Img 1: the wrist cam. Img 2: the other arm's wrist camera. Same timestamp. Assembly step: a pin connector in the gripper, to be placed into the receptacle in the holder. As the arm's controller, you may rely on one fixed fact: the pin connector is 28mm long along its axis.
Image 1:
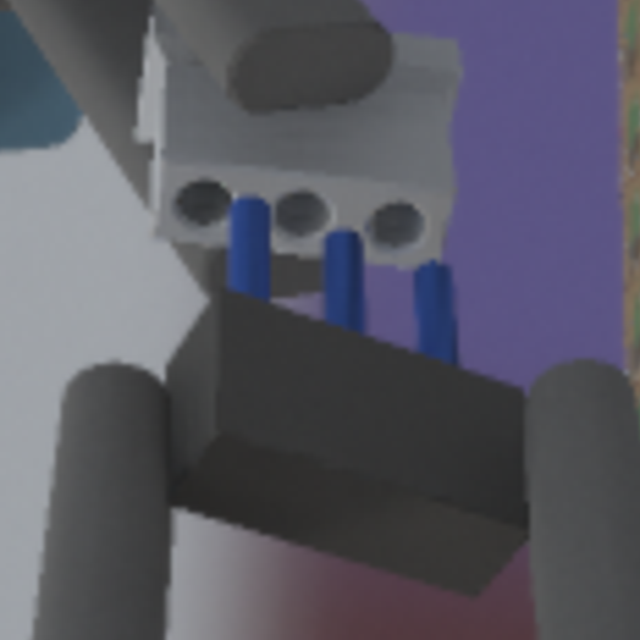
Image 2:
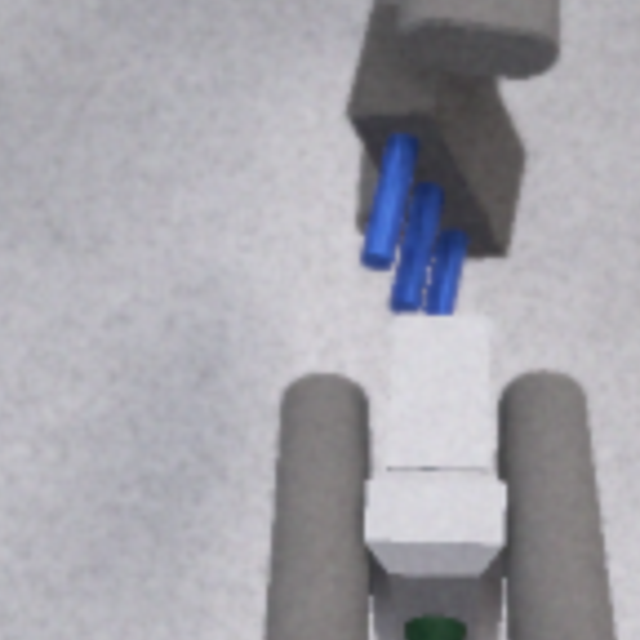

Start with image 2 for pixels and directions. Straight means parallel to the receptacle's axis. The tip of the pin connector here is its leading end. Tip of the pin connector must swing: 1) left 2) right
2
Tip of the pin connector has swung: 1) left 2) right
1
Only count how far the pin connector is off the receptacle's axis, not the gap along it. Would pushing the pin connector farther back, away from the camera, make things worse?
Yes
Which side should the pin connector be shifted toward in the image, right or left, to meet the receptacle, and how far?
Right, 4 mm
